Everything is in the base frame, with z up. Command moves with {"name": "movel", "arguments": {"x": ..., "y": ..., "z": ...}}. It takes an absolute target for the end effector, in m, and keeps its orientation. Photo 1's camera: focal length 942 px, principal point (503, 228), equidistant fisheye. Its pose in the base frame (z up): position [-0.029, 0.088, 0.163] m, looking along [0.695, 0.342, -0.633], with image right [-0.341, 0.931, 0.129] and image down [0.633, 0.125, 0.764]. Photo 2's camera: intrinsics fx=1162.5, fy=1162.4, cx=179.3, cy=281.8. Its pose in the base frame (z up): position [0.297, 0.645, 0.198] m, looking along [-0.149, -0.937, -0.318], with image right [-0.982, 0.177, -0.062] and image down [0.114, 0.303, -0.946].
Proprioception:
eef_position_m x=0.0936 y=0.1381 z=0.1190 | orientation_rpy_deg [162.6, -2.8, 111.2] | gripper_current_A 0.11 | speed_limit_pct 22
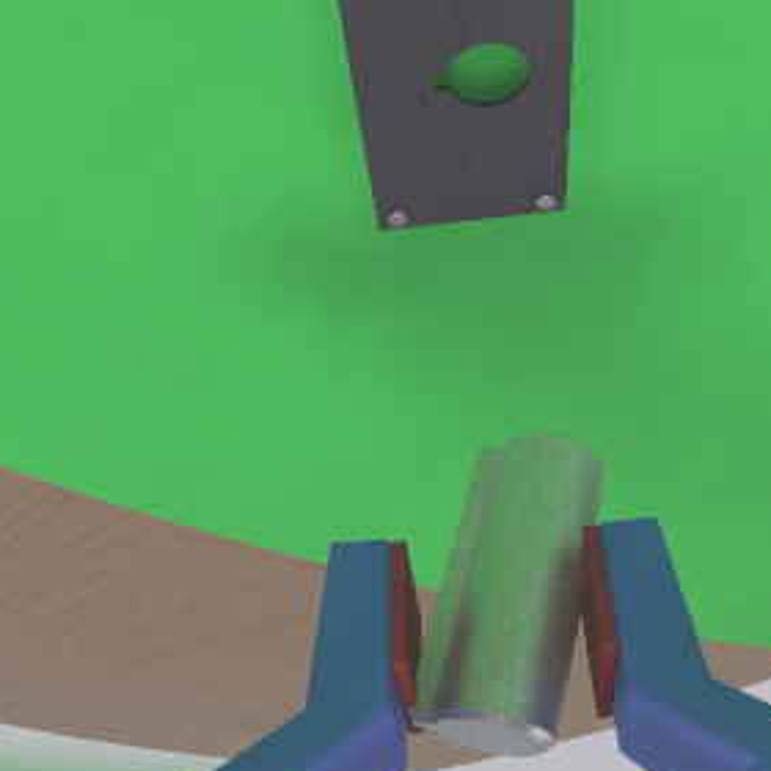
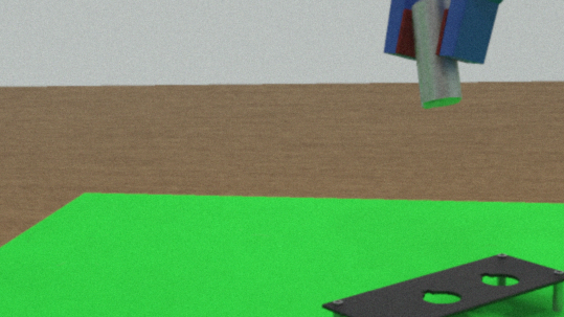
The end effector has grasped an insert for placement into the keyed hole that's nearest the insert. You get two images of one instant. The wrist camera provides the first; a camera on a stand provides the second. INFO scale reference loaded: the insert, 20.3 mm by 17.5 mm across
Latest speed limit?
22%
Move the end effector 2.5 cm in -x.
{"name": "movel", "arguments": {"x": 0.0686, "y": 0.1381, "z": 0.1190}}
